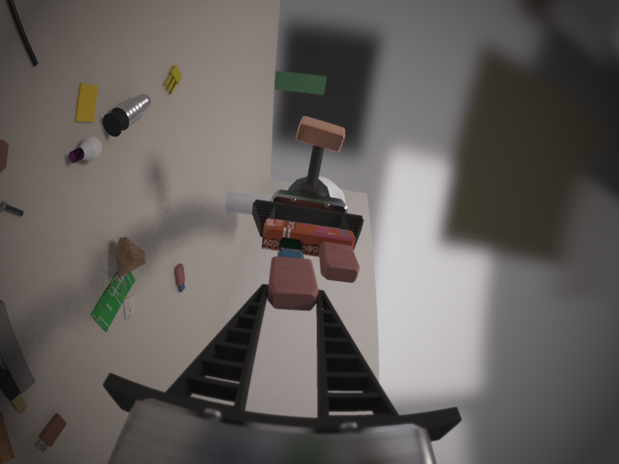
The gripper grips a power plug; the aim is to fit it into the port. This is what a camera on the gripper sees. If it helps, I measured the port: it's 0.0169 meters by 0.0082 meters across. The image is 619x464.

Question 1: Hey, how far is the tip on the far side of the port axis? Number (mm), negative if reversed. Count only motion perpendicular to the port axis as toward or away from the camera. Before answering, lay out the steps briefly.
Tip at [290, 254], port at [290, 243]
Gap along the axis ≈ 21.5 mm
Pushed straight in, it lands at [292, 242]
Its miss has a component of 1.8 px nearer to the camera
Scale that way ≈ 1.3 px/mm
Offset = 1.8 / 1.3 = 1.4 mm
Answer: -1.4
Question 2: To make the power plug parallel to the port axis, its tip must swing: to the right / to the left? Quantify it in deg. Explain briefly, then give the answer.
Tip at [290, 254]
50 mm back along its center line: [293, 296]
If it were straight, that would be at [283, 298]
The difference has a component of 8.7 px to the right
At about 2.18 px/mm, that's 8.7 / 2.18 = 4.0 mm
Its tail end leans asin(4.0 / 50) = 5° that way, so its tip points to the left
Answer: right, 5°
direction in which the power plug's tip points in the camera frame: [-0.09, -0.31, 0.95]
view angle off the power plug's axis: 23°
